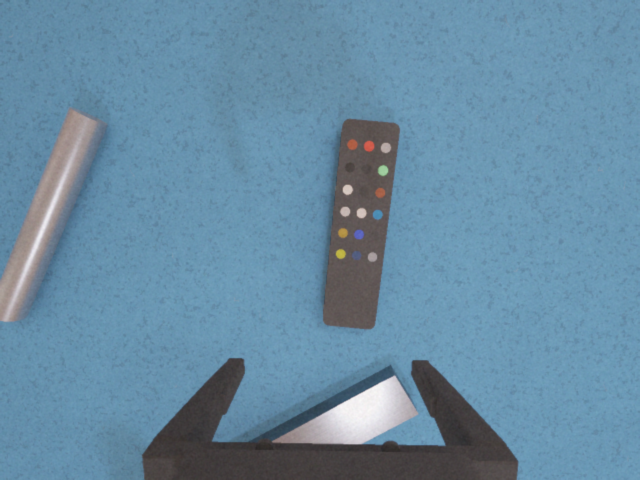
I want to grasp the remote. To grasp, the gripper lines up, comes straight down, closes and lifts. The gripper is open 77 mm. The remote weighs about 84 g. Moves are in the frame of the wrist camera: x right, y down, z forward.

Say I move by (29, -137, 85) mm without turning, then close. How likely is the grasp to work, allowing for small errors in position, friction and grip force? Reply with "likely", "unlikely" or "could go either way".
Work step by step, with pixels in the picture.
Open fingertips: (312, 134) and (416, 133)
Their height above the table: 8 mm
Way in: clear.
The fingers overlap it by 8 mm from their tips.
Width at the pads: 41 mm
Once gripped, the pads press on it head-on.
Weight: about 84 g
Center of mass: (358, 228), 70 mm horizontally from the middle of where it's gripped
The pads can hold that.
Answer: likely

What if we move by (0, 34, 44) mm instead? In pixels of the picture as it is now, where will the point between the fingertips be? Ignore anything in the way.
(325, 393)

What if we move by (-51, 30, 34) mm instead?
(236, 394)

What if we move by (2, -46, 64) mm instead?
(328, 258)

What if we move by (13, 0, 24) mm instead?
(350, 348)

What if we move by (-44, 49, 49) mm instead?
(255, 412)

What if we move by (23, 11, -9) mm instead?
(381, 401)

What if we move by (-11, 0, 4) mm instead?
(303, 363)

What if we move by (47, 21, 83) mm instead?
(388, 349)
